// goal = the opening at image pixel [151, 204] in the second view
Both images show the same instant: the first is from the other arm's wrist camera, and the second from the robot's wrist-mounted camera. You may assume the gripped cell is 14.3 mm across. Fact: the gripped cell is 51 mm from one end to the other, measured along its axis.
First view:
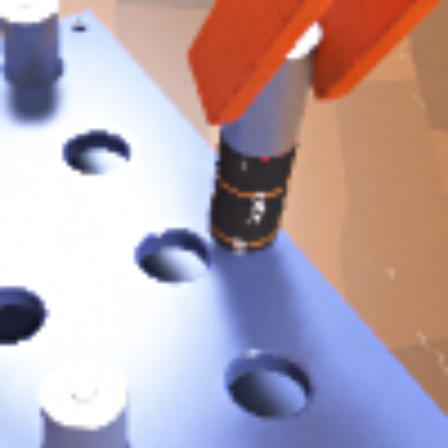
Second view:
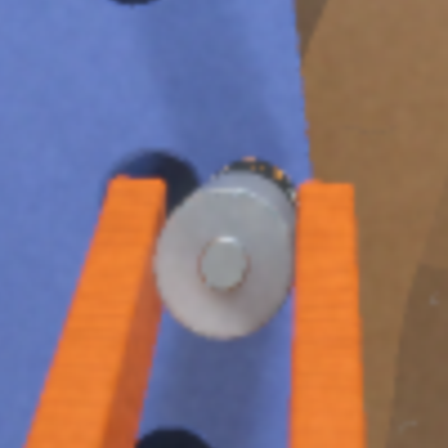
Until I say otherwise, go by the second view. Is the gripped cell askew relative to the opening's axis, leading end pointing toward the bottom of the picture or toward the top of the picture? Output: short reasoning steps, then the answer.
Leading end at [250, 210]
50 mm back along its center line: [224, 262]
If it were straight, that would be at [221, 220]
The difference has a component of 42.1 px toward the bottom of the picture
At about 10.64 px/mm, that's 42.1 / 10.64 = 4.0 mm
Its back end leans asin(4.0 / 50) = 5° that way, so its leading end points toward the top of the picture
Final answer: up
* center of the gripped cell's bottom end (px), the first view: [242, 227]
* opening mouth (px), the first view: [172, 254]
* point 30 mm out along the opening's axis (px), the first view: [177, 141]
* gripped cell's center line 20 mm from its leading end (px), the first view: [255, 157]
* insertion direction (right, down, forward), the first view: [0.09, 0.69, 0.72]
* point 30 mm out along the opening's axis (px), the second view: [115, 208]
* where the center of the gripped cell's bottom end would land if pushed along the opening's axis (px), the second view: [251, 210]
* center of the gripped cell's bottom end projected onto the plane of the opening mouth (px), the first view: [241, 239]
